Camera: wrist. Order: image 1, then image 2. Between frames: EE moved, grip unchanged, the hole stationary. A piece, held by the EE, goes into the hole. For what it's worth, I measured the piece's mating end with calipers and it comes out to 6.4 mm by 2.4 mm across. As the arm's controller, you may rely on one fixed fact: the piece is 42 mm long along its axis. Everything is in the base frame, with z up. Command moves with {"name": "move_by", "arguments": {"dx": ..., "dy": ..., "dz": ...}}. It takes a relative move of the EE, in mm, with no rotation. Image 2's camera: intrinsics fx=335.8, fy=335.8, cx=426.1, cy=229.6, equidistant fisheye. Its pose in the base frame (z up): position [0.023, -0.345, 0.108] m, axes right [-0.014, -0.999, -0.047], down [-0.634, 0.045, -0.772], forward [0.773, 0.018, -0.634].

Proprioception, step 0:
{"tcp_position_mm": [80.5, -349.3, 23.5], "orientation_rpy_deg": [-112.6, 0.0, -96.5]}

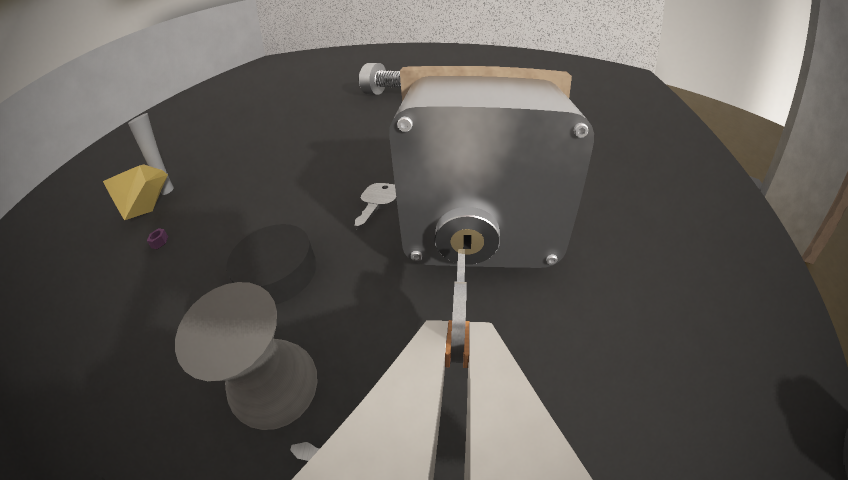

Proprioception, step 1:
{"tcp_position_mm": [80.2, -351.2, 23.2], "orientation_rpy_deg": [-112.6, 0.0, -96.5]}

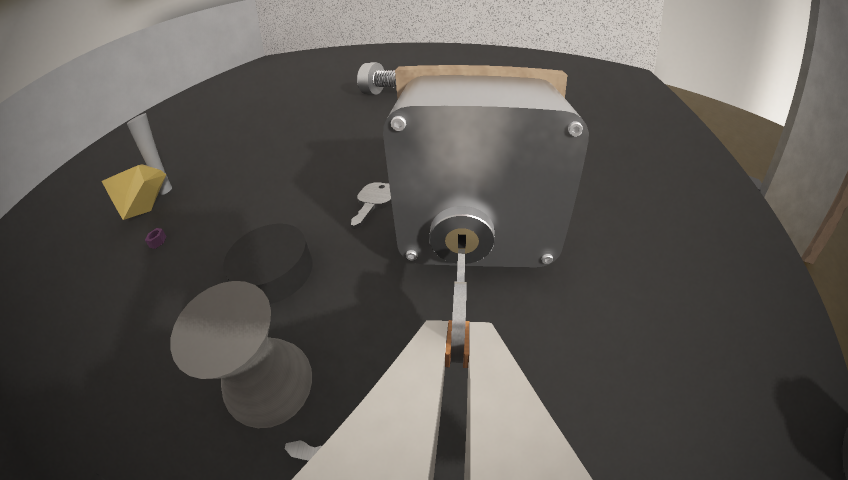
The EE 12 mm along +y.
{"name": "move_by", "arguments": {"dx": 0.0, "dy": 12.0, "dz": 0.0}}
